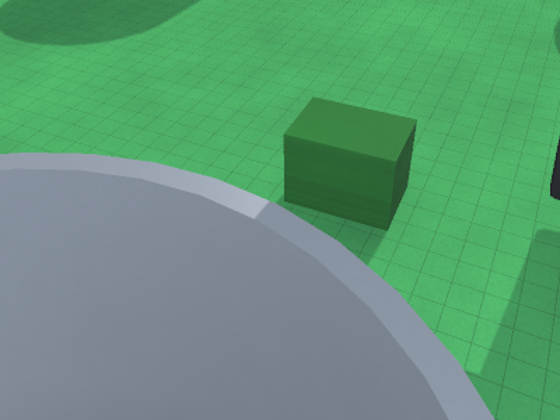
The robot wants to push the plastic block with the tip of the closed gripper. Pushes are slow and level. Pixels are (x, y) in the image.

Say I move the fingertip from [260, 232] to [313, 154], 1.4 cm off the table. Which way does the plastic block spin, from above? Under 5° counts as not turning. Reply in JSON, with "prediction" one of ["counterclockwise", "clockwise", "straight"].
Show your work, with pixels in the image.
In the image, it goes mostly up.
The center of mass is at [349, 161].
The push's line passes left of the center of mass.
Pushing up, left of the center of mass, turns it clockwise.
Answer: {"prediction": "clockwise"}
